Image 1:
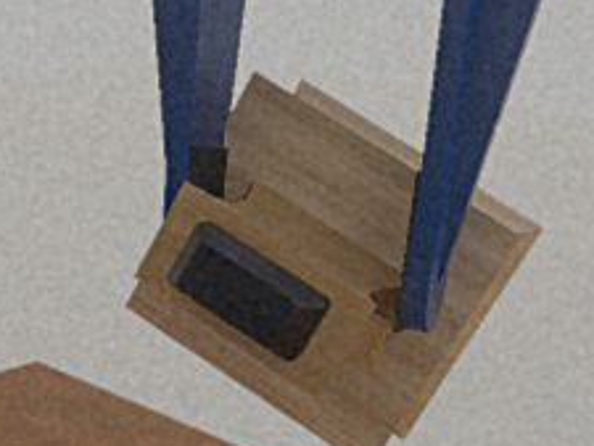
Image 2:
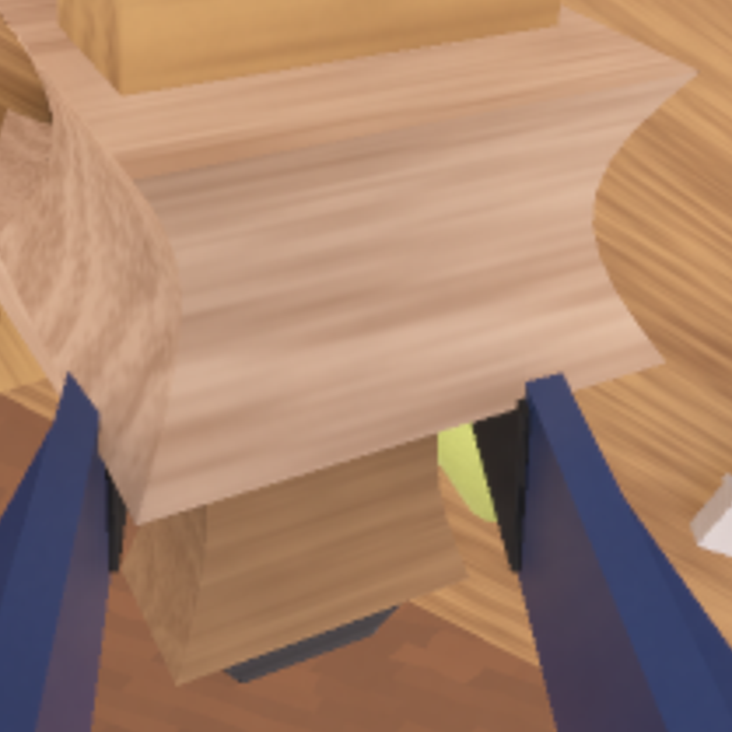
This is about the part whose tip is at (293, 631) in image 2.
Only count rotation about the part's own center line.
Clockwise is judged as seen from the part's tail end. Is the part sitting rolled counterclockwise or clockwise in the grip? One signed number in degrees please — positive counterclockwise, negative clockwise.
24
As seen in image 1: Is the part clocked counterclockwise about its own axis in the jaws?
No
